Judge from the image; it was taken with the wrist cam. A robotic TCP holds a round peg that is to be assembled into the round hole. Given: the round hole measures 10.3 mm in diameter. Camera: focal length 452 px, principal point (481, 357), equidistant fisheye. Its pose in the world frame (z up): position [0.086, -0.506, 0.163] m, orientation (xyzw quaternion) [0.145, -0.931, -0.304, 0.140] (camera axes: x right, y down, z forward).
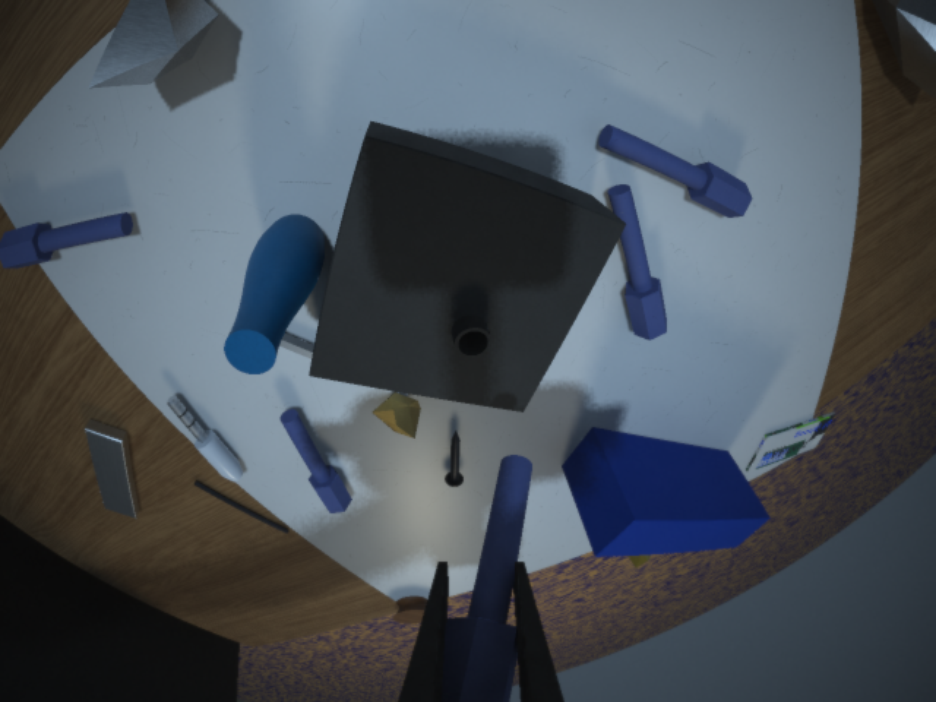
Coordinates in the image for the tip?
(516, 464)
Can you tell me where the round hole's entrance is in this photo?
(473, 343)
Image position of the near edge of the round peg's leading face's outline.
(514, 454)
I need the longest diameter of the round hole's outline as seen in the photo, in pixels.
30 px
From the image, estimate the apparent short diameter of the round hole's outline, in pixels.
24 px
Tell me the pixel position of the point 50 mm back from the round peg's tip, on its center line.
(483, 633)
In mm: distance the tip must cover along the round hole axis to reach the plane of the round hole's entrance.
44.5 mm
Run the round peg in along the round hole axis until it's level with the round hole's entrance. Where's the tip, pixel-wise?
(488, 367)
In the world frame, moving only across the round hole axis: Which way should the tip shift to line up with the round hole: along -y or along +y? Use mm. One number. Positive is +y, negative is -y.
-8.8
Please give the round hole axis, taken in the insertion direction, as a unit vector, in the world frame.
[0.00, 0.00, -1.00]
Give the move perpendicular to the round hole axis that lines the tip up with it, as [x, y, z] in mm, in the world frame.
[9.0, -8.8, 0.0]
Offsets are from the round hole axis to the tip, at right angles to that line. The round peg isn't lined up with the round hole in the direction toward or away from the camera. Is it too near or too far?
Too far
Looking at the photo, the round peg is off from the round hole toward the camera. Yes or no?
No
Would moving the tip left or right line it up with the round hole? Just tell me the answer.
Left
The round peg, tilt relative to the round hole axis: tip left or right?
Right
